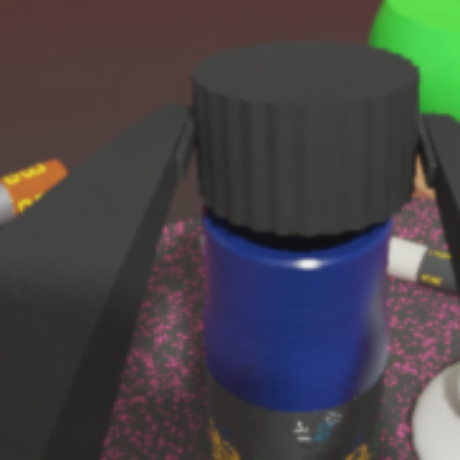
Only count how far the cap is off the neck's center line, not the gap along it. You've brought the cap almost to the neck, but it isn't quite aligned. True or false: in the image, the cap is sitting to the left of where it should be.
False

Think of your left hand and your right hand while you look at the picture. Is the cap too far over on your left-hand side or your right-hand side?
It's too far over on the right-hand side.

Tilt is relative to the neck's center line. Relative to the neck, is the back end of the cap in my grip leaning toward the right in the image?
No

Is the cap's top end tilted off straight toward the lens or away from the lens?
Away from the lens, 6 degrees.
